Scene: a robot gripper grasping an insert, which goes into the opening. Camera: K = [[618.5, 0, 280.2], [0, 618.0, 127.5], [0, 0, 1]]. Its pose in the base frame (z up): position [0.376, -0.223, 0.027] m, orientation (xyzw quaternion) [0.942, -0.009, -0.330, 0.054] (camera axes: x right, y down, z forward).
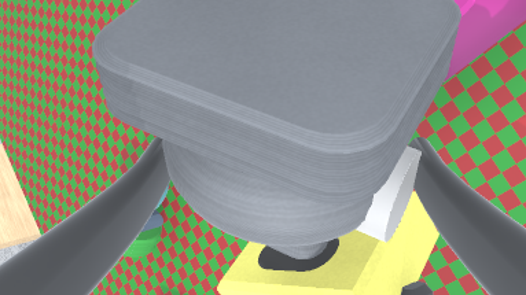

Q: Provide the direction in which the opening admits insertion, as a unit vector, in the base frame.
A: [0.14, -0.85, -0.50]

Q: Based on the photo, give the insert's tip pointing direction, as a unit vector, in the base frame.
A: [-0.41, -0.78, -0.47]

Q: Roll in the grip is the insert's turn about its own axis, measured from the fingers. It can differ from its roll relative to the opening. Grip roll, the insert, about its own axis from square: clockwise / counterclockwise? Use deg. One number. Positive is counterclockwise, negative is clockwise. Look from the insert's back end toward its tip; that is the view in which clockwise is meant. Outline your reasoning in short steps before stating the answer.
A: Across its tip, its midline runs from (245, 214) to (322, 248)
Square in the fingers, that would run from (239, 231) to (327, 231)
So it's rolled about 28° clockwise
Answer: -28

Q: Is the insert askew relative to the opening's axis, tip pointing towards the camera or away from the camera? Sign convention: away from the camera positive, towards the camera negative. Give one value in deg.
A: 28
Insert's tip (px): (283, 231)
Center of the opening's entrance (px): (297, 250)
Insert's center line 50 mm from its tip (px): (282, 67)
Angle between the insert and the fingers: 62 degrees
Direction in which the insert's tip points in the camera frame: [0.01, 0.72, 0.70]
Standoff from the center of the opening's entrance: 6.9 mm
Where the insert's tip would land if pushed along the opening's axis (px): (296, 251)
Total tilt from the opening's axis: 33 degrees
